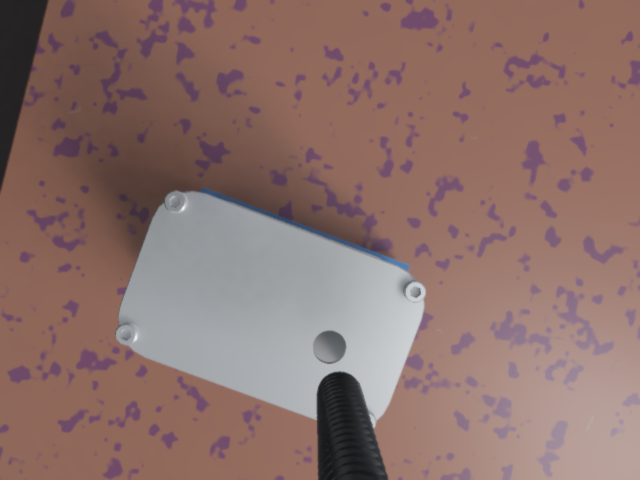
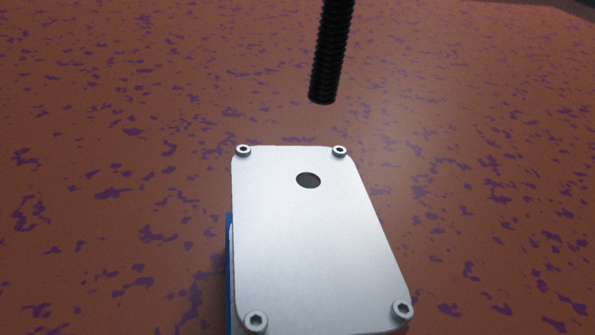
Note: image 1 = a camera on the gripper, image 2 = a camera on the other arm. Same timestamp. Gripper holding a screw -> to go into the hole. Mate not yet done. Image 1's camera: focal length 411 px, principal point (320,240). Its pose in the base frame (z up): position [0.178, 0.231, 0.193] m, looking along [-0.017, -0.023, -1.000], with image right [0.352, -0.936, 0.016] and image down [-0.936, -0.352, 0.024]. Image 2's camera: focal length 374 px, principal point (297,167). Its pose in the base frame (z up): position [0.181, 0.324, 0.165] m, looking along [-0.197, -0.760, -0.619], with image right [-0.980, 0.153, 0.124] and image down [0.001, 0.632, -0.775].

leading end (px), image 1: (339,392)
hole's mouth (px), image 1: (329,347)
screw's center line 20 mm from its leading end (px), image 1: (346,439)
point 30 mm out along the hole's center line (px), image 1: (334,384)
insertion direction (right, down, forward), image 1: [-0.02, -0.02, 1.00]
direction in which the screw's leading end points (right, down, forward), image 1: [-0.02, -0.02, 1.00]
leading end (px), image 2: (321,98)
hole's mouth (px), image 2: (308,180)
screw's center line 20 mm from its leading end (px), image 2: (331,40)
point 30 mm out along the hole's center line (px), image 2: (320,115)
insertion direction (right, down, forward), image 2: [-0.12, 0.78, 0.62]
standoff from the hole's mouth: 36 mm
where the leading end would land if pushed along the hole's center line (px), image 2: (306,179)
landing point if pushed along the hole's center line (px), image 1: (331,345)
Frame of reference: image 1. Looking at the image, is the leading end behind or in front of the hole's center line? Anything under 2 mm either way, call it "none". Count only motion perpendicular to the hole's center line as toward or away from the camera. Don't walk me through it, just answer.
none
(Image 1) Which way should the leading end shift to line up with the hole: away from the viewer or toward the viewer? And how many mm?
0 mm
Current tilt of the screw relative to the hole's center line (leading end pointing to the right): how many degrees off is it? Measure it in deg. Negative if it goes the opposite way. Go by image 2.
0
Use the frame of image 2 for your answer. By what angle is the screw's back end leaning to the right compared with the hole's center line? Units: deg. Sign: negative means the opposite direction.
0
